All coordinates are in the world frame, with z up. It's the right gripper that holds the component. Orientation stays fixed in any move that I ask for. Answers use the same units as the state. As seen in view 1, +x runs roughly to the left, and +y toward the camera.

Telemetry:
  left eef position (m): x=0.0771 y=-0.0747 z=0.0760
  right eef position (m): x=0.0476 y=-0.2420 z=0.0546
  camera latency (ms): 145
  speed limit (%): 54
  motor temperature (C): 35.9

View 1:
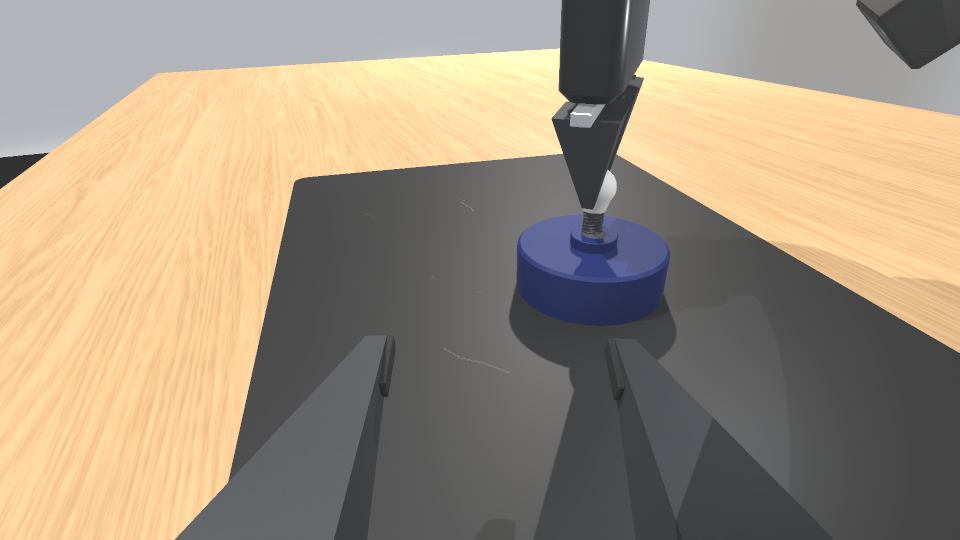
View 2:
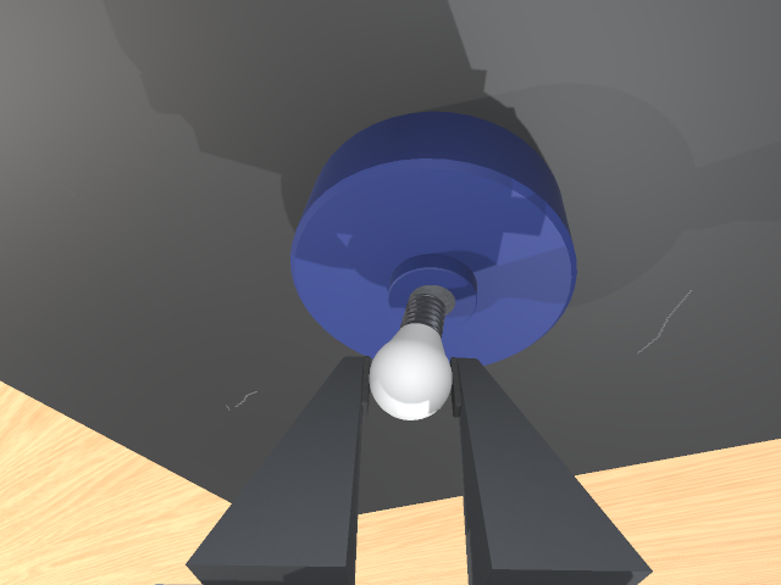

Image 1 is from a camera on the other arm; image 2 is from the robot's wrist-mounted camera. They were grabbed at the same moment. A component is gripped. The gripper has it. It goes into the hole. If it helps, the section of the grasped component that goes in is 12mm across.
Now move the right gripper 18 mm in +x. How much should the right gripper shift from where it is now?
x=0.0180 y=0.0000 z=0.0000
